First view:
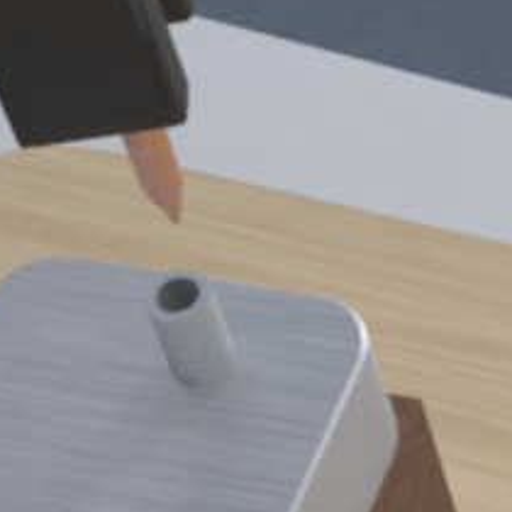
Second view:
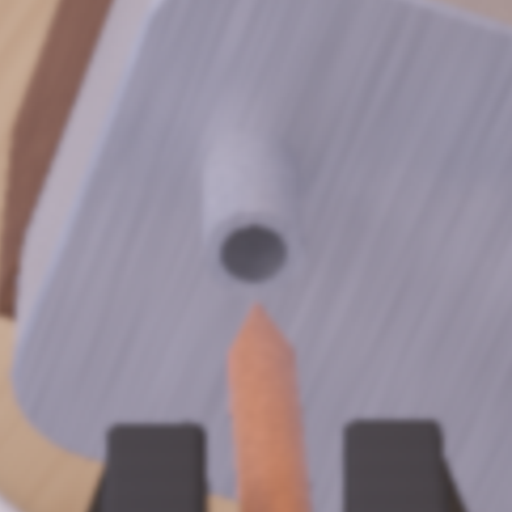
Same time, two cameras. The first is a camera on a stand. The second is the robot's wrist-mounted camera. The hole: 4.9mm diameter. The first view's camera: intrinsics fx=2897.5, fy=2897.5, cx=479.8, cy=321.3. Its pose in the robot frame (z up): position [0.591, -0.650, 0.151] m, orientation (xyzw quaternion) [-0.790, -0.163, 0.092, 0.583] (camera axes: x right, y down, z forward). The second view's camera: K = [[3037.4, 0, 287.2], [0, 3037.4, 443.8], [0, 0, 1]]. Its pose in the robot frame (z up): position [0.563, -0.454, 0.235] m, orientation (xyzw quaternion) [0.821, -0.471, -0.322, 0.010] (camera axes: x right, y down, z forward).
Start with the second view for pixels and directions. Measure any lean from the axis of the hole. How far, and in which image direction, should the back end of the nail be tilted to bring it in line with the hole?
2° to the left
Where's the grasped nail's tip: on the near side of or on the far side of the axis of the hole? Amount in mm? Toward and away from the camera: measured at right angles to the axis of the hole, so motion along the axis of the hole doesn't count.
near side, 3.0 mm
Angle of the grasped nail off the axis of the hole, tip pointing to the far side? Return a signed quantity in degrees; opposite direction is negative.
1
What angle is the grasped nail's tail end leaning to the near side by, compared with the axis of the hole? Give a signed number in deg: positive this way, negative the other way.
1
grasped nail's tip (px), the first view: [176, 222]
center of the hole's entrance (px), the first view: [177, 295]
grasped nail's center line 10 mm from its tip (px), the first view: [154, 160]
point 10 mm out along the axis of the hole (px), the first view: [153, 235]
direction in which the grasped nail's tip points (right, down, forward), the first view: [0.15, 0.60, 0.78]
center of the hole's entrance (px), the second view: [253, 254]
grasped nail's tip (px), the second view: [256, 306]
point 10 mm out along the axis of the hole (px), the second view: [255, 330]
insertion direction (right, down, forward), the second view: [-0.02, -0.58, 0.81]
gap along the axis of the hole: 11.6 mm
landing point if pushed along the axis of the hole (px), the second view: [254, 219]
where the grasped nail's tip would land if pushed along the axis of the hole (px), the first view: [203, 292]
